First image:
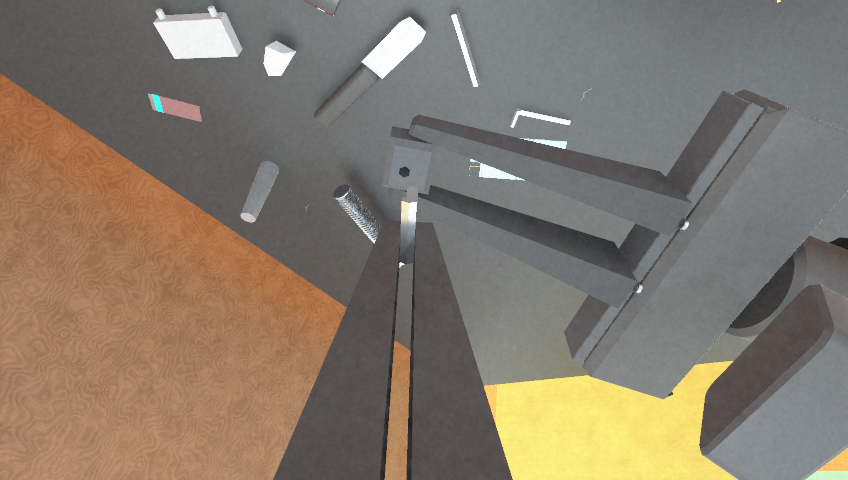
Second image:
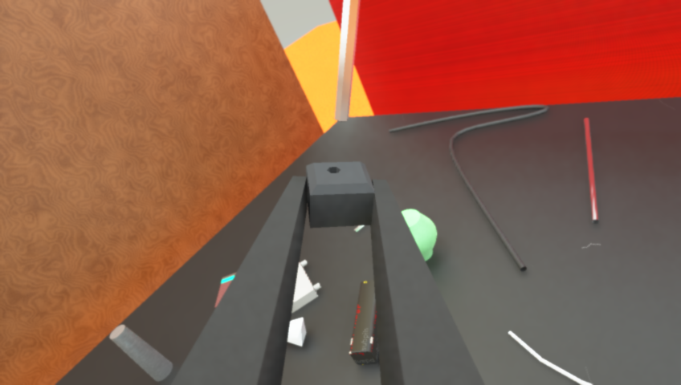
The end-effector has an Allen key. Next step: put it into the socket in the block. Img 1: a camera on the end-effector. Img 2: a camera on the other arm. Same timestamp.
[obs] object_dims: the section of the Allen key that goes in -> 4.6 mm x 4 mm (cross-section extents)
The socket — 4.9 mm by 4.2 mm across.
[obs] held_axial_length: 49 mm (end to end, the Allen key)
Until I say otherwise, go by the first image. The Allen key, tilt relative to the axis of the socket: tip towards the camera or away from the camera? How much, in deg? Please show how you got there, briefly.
If it were straight, the Allen key would be seen about 24° from end-on
It's seen about 22° from end-on
Its back end leans 24 - 22 = 2° towards the camera, so its tip points away from the camera
So: Away, 2 deg

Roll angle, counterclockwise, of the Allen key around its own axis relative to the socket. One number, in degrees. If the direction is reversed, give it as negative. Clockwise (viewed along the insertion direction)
7

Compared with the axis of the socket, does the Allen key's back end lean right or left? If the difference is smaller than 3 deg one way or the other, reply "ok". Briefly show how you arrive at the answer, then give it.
Tip at (412, 191)
30 mm back along its center line: (409, 227)
If it were straight, that would be at (410, 231)
The difference has a component of 2.0 px left
At about 3.22 px/mm, that's 2.0 / 3.22 = 0.6 mm
Its back end leans asin(0.6 / 30) = 1° that way, so its tip points right
So: ok

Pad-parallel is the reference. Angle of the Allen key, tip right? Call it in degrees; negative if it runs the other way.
1
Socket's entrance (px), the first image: (404, 171)
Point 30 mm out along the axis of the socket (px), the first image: (401, 204)
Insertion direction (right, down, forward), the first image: [0.00, -0.50, 0.86]
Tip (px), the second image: (341, 119)
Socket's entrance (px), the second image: (333, 170)
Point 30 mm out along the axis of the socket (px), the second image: (337, 84)
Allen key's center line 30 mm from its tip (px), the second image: (350, 15)
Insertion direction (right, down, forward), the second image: [-0.04, 0.83, 0.55]
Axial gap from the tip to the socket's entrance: 20.1 mm
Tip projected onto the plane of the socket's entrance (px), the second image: (338, 174)
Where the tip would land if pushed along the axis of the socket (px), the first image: (413, 170)

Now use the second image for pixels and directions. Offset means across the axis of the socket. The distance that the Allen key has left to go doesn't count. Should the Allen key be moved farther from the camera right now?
Yes
